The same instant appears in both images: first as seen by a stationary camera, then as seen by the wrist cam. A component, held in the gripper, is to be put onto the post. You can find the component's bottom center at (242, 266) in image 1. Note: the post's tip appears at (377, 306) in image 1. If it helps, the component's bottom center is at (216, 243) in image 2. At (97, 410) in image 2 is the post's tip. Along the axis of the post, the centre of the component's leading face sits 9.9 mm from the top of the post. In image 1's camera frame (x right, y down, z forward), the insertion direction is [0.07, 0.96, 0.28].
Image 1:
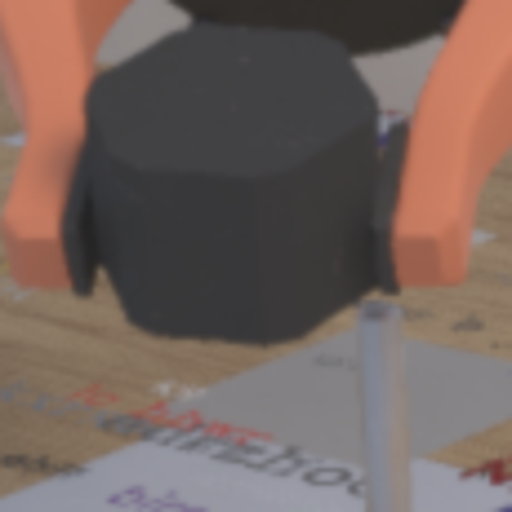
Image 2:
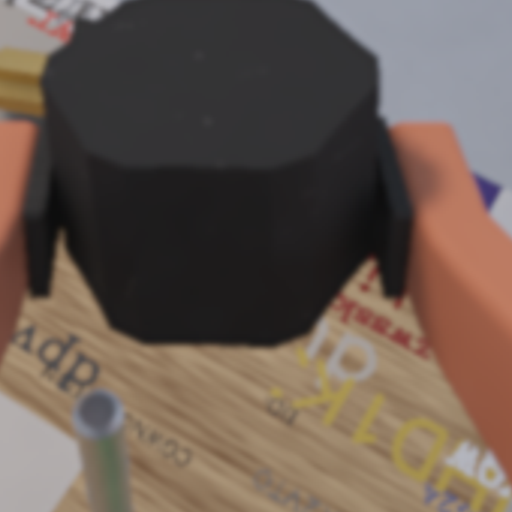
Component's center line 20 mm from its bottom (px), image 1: (231, 123)
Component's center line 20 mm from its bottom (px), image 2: (210, 96)
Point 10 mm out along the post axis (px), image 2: (91, 372)
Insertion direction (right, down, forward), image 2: [0.00, 0.61, 0.79]
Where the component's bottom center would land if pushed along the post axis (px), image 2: (214, 285)
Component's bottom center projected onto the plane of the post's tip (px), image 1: (247, 347)

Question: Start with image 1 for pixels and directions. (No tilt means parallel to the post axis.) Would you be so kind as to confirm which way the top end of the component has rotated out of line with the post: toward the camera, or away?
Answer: Toward

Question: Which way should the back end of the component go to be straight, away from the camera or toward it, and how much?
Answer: Away from the camera, 17.6 degrees.

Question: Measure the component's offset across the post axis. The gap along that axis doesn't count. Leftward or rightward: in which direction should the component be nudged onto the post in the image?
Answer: Rightward

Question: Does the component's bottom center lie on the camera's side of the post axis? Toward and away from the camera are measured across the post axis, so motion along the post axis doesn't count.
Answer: Yes

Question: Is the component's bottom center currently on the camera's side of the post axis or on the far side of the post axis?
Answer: Camera's side

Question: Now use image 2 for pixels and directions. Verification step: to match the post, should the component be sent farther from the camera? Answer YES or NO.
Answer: NO

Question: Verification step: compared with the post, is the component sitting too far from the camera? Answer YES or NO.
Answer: YES
